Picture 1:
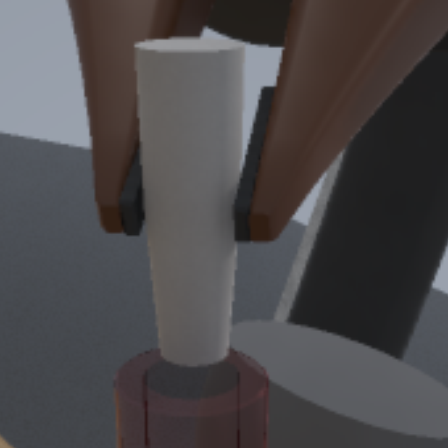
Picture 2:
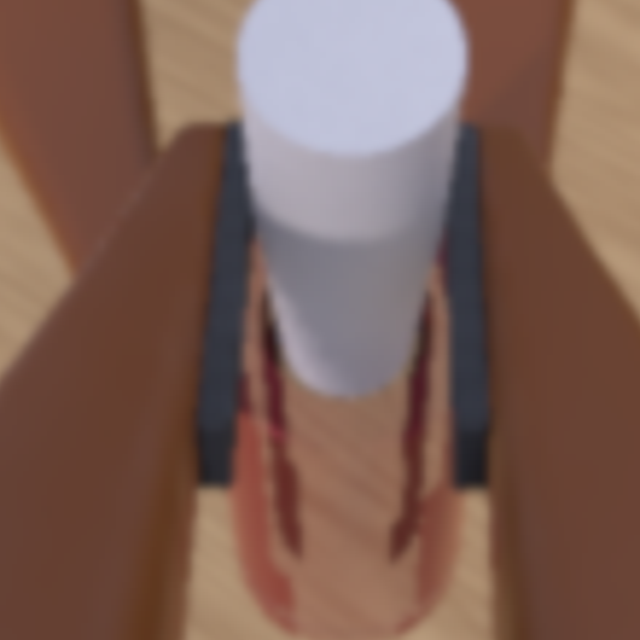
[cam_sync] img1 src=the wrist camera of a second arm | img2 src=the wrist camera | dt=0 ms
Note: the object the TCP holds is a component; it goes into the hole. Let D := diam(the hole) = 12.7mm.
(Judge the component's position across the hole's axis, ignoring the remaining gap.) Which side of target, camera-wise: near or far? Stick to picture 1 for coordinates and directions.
Far.
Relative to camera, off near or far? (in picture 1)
Far
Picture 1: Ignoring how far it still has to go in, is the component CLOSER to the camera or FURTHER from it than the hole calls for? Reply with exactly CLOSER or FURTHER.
FURTHER
